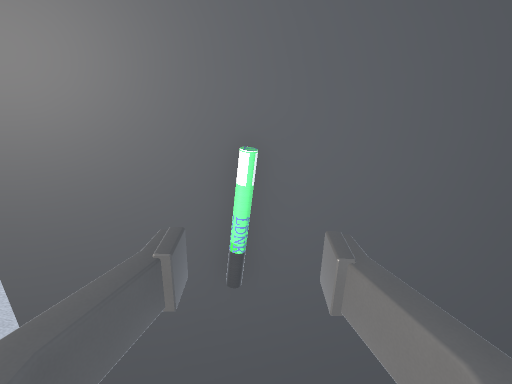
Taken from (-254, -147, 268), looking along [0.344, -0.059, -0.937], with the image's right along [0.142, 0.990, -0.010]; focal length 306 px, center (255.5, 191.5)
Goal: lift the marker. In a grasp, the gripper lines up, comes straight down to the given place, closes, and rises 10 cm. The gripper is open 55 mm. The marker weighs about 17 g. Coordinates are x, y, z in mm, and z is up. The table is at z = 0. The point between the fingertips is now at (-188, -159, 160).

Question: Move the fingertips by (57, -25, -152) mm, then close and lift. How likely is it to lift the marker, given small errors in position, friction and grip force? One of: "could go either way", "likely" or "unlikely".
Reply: could go either way
